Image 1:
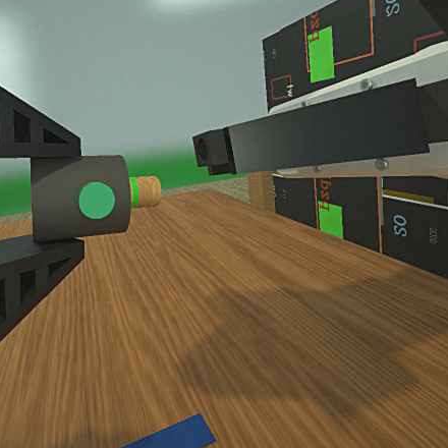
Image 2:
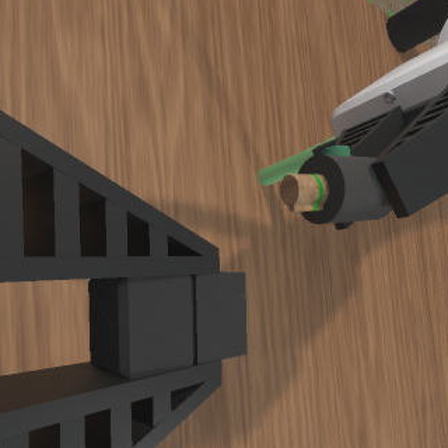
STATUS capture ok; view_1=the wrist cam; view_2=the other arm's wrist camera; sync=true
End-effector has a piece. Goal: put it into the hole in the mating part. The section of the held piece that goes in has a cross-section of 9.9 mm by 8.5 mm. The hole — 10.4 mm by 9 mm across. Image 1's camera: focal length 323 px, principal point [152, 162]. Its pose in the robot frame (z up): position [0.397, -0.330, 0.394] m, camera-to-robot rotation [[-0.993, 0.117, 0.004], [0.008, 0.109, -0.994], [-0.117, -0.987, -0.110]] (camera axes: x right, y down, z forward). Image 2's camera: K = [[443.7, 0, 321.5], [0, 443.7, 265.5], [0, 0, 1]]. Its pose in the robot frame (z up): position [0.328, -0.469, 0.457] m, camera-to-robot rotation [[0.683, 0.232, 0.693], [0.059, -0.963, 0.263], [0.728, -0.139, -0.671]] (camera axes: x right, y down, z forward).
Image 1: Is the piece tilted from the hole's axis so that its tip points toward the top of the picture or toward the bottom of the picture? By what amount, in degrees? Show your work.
Tip at [156, 191]
30 mm back along its center line: [44, 198]
If it were straight, that would be at [46, 213]
The difference has a component of 15.2 px toward the top of the picture
At about 3.92 px/mm, that's 15.2 / 3.92 = 3.9 mm
Its rear end leans asin(3.9 / 30) = 7° that way, so its tip points toward the bottom of the picture
Answer: 7 degrees down
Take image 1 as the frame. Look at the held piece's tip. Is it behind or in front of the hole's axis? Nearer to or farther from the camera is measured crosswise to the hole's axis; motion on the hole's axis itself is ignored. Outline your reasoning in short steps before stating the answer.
Image 1: tip at [156, 191], hole at [201, 150]
Image 2: tip at [289, 190], hole at [226, 310]
Let g be the gap along the axis, d the offset away from image 1's camera, and s the offset downward in image 1
s ≈ 10.4 mm
In image 1 it looks 14.6 mm out along the axis: 0.92 g + 0.4 d - 0.02 s = 14.6
In image 2 it looks -29.2 mm across the axis (down is positive): 0.99 d - 0.15 s = -29.2
Solving: g = 28.2 mm, d = -27.9 mm
Answer: In front
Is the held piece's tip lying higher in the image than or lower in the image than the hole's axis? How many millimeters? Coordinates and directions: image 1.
10.4 mm lower
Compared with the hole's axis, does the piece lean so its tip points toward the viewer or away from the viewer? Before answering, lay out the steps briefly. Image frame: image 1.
If it were straight, the piece would be seen about 76° from end-on
It's seen about 70° from end-on
Its rear end leans 76 - 70 = 6° toward the viewer, so its tip points away from the viewer
Answer: Away
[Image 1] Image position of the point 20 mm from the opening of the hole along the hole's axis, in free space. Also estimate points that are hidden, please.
[153, 158]
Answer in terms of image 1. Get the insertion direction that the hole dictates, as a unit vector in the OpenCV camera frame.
[0.95, -0.17, 0.25]
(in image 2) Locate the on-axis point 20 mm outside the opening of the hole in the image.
[296, 302]
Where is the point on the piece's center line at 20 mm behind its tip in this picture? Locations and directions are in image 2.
[343, 189]
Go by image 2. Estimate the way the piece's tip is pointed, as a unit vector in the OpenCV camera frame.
[-0.74, 0.12, -0.66]
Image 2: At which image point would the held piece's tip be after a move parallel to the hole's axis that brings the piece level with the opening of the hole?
[195, 176]
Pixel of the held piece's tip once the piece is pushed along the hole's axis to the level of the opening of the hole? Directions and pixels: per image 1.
[243, 173]
